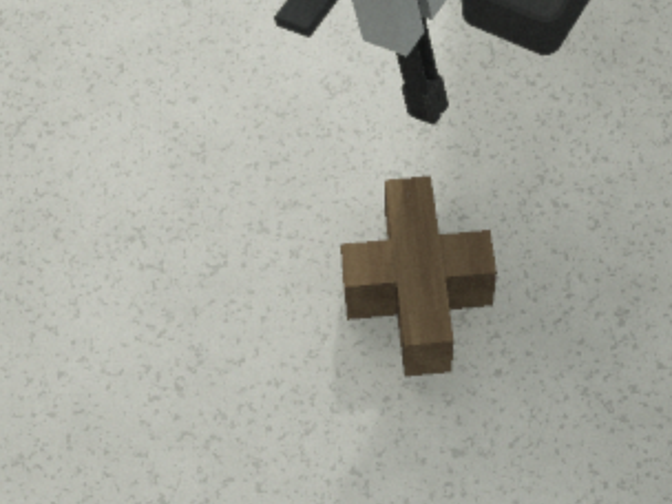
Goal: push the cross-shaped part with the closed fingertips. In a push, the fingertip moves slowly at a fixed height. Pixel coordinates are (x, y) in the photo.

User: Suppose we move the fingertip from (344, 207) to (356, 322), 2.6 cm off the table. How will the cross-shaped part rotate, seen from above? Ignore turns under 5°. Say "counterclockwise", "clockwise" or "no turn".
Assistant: counterclockwise
